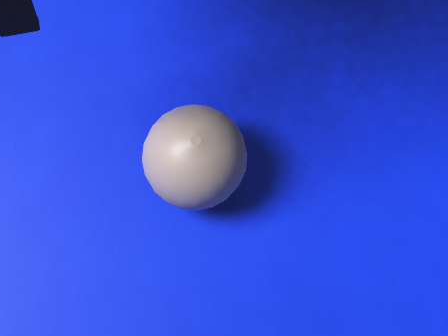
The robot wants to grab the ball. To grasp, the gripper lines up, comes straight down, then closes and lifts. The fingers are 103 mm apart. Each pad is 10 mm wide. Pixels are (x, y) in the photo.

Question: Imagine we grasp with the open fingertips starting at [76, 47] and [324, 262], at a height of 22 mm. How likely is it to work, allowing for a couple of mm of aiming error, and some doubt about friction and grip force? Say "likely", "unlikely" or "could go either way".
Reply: could go either way
